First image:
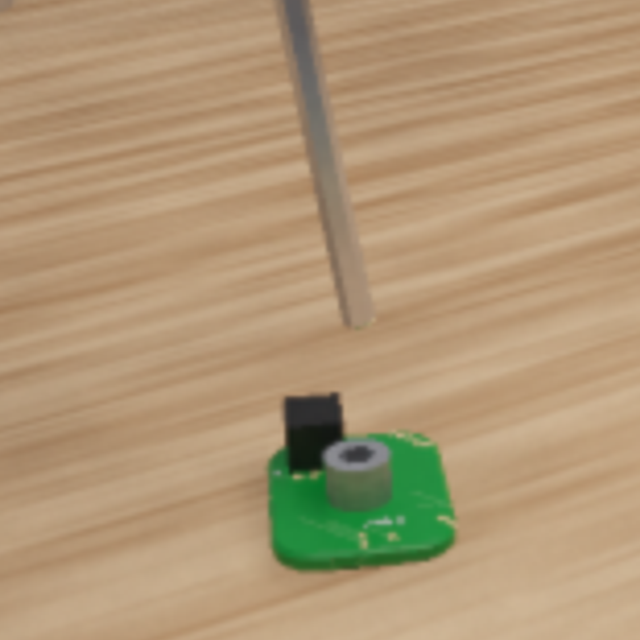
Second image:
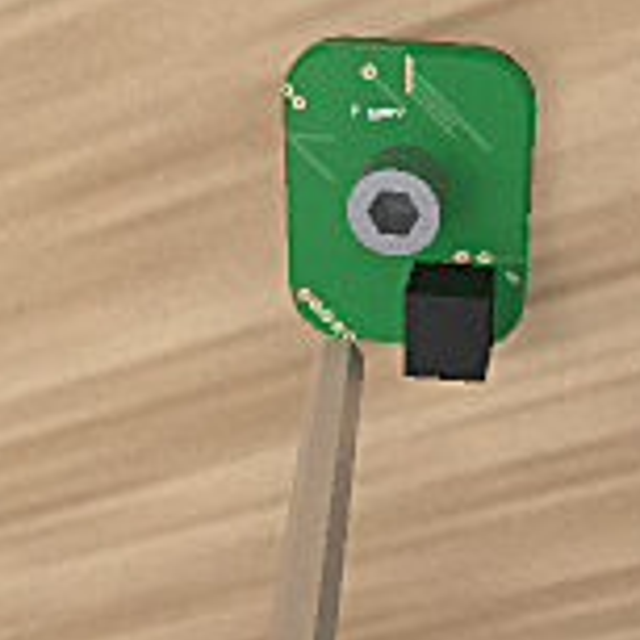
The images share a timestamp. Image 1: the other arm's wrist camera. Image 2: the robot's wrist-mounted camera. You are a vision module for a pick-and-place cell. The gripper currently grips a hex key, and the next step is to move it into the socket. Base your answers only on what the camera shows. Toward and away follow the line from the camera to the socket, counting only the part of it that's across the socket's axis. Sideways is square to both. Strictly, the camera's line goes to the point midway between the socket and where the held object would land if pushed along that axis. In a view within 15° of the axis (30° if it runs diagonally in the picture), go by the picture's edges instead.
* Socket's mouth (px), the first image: (356, 454)
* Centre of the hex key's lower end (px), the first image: (359, 323)
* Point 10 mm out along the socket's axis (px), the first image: (351, 386)
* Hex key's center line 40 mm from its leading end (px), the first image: (297, 26)
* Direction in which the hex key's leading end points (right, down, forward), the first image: [0.19, 0.93, 0.32]
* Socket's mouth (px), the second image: (393, 213)
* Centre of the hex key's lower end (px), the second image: (339, 356)
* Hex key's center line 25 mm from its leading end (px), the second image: (312, 560)
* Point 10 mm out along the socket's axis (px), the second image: (374, 260)
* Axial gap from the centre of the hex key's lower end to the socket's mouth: 16.0 mm
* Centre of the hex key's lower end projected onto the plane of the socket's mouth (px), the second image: (373, 272)
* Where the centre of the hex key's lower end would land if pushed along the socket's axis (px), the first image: (368, 431)
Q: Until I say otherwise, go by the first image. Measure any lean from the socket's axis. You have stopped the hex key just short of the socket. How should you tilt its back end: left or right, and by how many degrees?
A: Right, 7°
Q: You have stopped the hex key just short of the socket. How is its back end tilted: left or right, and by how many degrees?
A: Left, 7°
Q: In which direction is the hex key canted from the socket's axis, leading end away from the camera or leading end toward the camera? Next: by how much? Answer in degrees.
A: Toward, 4°
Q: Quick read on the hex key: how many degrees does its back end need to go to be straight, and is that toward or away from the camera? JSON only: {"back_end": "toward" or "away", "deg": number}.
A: {"back_end": "toward", "deg": 4}
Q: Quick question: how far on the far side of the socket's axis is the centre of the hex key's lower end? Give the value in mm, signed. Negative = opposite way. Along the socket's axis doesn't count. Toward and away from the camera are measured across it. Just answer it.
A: 6.3
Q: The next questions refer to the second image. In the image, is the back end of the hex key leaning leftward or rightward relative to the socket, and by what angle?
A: Rightward, 8°
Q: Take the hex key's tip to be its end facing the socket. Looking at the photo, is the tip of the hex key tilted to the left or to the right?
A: To the left.
